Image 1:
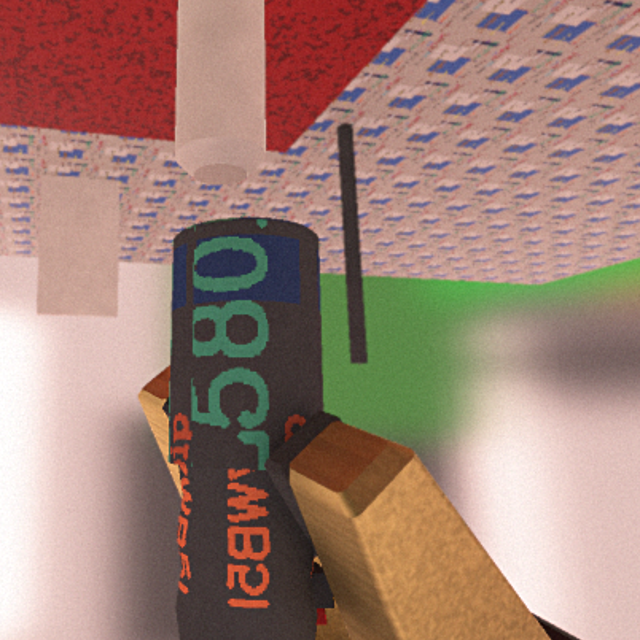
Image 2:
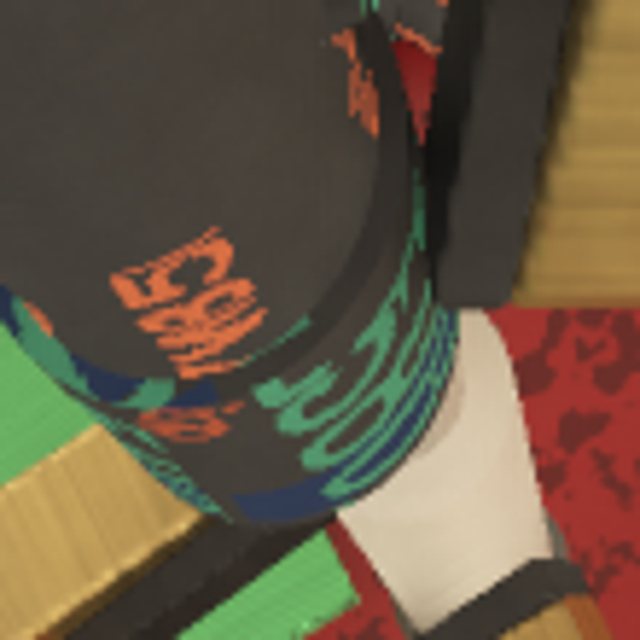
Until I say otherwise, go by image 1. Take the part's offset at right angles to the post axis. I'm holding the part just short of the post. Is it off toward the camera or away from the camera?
It's off toward the camera.

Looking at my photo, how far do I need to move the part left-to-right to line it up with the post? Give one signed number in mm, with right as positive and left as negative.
-2 mm
